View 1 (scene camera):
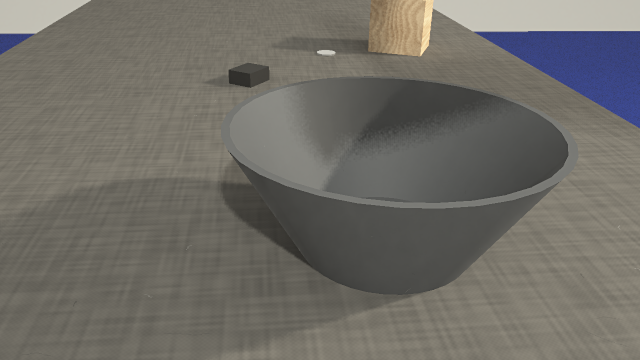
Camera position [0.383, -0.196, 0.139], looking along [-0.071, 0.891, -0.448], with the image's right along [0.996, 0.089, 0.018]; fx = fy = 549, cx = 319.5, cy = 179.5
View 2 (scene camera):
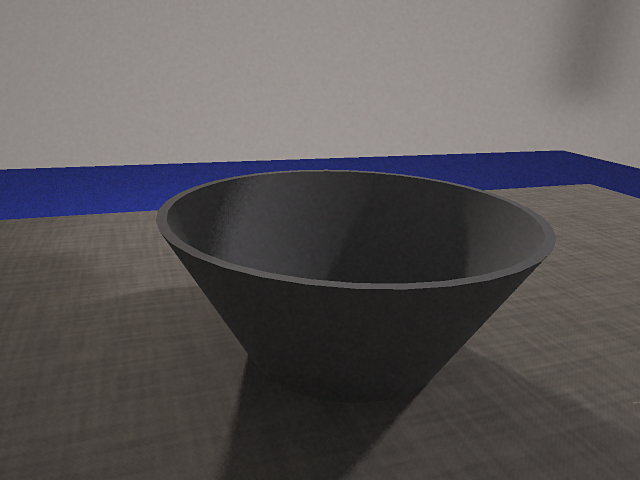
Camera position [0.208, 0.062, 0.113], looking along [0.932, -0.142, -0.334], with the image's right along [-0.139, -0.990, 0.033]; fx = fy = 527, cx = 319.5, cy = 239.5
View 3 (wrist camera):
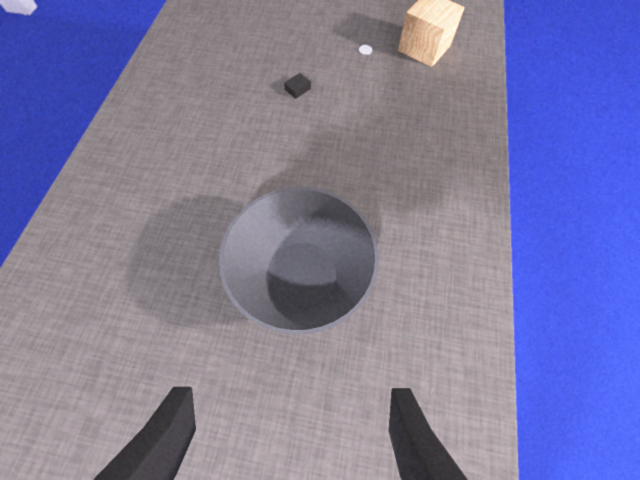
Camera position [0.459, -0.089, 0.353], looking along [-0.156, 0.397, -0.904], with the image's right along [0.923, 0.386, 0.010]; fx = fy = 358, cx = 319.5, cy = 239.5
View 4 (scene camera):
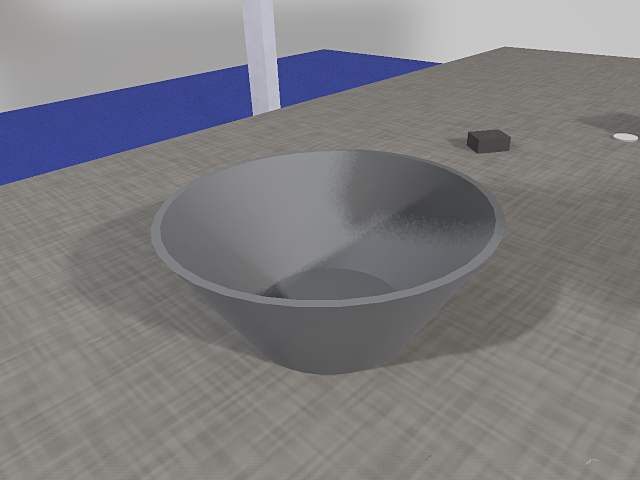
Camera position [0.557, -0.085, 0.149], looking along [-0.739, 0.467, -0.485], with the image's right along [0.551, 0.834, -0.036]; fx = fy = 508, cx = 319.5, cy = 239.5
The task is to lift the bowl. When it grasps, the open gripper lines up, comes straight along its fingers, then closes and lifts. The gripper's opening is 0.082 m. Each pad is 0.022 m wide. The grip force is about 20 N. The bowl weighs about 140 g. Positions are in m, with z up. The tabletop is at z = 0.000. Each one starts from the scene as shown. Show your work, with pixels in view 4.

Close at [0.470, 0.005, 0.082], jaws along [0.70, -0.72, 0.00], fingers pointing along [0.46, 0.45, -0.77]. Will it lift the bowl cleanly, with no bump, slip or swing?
Open fingertips: [419, 328] and [430, 177]
Their height above the table: 0.082 m
Way in: clear.
Between the pads: nothing. They close 0.022 m short of it.
Answer: No

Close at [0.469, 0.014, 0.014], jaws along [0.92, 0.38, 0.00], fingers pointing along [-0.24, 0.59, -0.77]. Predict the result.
Open fingertips: [333, 353] and [558, 449]
Their height above the table: 0.014 m
Way in: a finger hits the bowl at [247, 299].
Answer: A finger hits the bowl on the way in.
